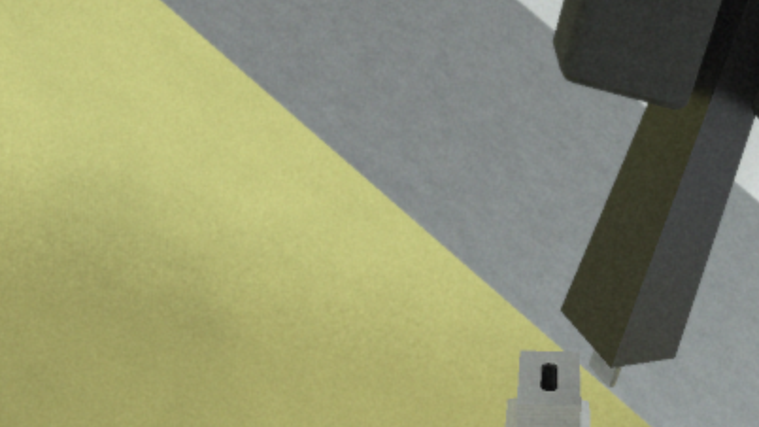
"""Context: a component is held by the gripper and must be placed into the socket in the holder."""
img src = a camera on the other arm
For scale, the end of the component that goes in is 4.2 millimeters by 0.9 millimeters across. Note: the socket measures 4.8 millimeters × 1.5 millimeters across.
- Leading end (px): (601, 375)
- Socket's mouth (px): (549, 376)
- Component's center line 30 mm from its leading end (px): (701, 110)
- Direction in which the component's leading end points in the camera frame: [-0.25, 0.80, 0.54]
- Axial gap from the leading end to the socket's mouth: 0.5 mm
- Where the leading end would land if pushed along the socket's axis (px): (601, 379)

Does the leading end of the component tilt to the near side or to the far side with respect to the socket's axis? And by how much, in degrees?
Far side, 1 degree

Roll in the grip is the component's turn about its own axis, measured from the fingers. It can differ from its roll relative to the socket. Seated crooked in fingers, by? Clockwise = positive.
-32°

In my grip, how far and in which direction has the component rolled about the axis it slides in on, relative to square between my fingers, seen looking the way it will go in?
32° counterclockwise

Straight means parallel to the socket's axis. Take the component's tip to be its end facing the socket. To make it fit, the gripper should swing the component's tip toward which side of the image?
Right

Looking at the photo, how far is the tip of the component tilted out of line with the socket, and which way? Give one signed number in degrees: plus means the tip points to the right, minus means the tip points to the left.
-14°

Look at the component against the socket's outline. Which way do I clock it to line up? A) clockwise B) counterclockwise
A

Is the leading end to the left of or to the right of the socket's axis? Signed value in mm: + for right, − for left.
5.5

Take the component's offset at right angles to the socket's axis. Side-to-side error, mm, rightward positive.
5.5 mm
